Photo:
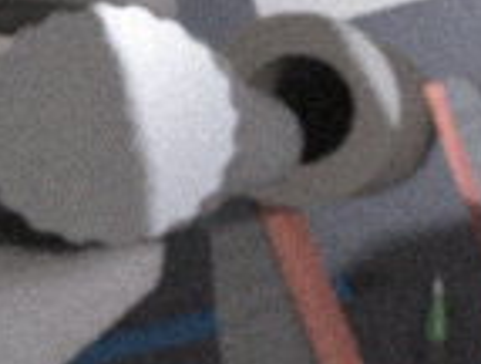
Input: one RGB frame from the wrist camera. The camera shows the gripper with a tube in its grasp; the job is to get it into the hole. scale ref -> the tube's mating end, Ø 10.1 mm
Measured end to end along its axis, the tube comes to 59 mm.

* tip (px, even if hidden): (249, 142)
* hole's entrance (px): (298, 109)
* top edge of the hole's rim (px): (303, 53)
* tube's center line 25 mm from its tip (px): (210, 137)
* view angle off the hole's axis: 14.3°

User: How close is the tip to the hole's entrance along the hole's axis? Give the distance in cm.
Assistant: Unclear when looking along the axis: probably 0.00 to 0.80 cm. A look from the side would help.
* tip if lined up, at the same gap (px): (289, 108)
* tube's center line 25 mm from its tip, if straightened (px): (155, 139)
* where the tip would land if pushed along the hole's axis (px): (259, 142)

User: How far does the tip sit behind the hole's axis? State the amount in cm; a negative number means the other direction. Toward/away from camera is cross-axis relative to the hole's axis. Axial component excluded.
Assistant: 0.36

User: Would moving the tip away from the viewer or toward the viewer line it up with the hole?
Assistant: toward

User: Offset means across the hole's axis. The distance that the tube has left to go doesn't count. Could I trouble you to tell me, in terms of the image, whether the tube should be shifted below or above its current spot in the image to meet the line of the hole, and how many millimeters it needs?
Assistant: Above, 3.8 mm

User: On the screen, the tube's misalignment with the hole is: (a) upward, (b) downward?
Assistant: (b) downward

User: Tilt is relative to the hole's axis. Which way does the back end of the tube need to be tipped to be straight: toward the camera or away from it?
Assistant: The back end needs to be tipped away from the camera.

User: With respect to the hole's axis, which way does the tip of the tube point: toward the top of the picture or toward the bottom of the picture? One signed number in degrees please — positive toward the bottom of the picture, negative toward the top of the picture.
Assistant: 1.2
